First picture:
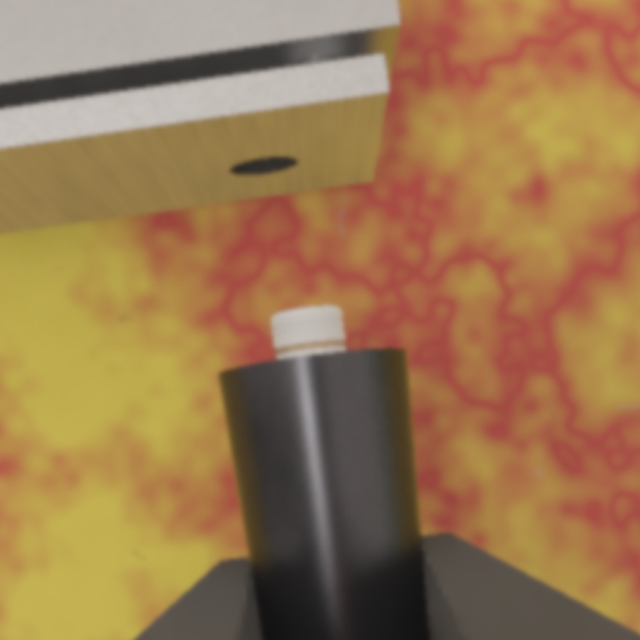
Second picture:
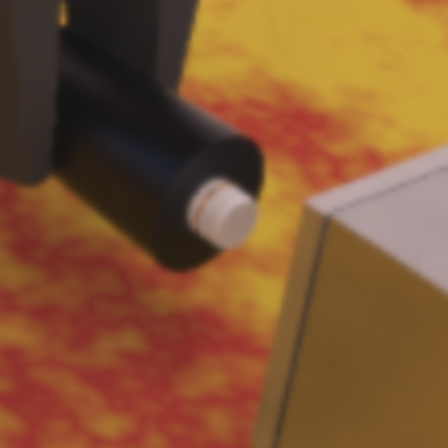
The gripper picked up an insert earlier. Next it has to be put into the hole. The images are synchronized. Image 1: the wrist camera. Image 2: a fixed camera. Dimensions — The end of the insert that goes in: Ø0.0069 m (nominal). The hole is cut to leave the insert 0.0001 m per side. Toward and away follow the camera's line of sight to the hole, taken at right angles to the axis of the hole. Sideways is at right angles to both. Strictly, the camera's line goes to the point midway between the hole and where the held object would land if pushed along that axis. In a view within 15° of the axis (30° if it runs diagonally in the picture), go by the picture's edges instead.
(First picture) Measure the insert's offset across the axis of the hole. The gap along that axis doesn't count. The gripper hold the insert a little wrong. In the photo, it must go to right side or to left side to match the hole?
Left side
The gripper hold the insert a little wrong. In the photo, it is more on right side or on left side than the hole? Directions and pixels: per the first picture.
Right side
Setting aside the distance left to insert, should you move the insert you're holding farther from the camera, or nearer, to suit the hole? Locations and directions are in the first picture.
Farther
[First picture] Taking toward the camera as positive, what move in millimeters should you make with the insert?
-4.4 mm
